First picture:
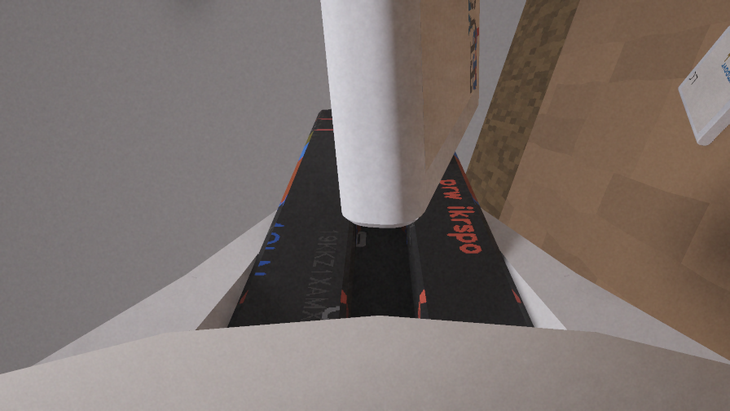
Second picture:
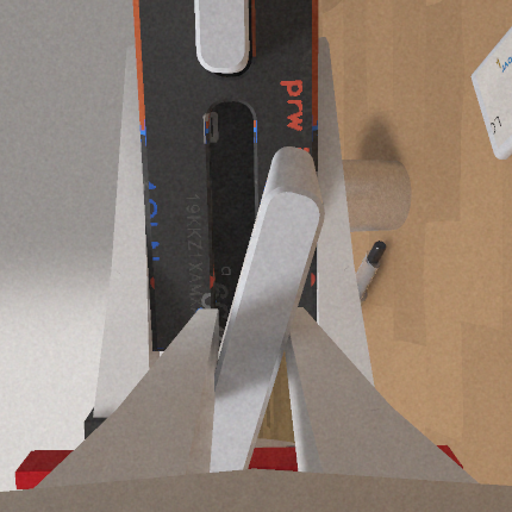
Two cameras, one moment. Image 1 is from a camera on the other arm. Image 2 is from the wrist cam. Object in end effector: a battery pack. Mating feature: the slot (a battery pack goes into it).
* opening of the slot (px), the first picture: (382, 247)
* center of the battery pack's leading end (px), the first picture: (428, 148)
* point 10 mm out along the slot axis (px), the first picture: (382, 197)
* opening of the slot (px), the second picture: (233, 221)
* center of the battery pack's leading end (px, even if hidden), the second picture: (262, 268)
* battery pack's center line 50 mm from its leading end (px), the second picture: (252, 336)
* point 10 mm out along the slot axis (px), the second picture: (232, 228)
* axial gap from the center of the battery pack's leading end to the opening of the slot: 21.5 mm
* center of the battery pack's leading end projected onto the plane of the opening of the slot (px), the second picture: (261, 249)
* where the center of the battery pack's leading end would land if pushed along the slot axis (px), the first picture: (424, 267)

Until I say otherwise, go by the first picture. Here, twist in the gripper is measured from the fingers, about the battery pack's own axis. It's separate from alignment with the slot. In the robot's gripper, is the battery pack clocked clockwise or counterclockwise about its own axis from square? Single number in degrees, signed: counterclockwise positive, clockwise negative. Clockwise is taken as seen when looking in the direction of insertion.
-16

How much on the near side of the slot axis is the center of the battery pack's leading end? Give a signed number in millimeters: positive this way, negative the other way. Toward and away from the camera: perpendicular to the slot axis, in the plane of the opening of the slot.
7.3

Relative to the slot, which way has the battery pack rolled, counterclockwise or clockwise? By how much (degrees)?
clockwise, 16°

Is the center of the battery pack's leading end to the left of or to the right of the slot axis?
right

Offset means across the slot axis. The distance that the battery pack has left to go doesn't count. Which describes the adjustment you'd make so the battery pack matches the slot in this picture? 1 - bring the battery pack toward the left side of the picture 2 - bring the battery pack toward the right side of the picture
1

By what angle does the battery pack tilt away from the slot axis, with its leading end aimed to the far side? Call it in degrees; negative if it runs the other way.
0

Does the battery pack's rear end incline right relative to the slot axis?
no

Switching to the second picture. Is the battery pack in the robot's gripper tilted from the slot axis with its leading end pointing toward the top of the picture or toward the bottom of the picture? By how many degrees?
0°

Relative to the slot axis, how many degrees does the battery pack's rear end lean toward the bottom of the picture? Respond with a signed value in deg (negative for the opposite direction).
0

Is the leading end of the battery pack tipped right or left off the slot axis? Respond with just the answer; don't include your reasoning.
right

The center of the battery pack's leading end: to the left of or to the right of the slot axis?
right

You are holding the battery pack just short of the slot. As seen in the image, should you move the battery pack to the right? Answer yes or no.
No
